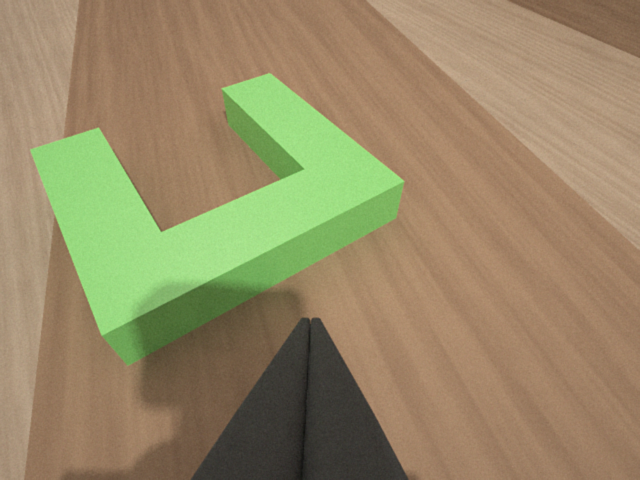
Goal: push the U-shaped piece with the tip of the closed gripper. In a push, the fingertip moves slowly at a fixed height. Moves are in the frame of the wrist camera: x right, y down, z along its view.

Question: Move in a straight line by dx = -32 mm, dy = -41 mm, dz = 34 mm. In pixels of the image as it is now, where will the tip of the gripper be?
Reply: (230, 209)

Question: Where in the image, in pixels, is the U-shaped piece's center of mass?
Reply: (224, 195)

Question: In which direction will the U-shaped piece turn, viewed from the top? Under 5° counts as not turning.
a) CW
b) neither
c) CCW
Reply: b
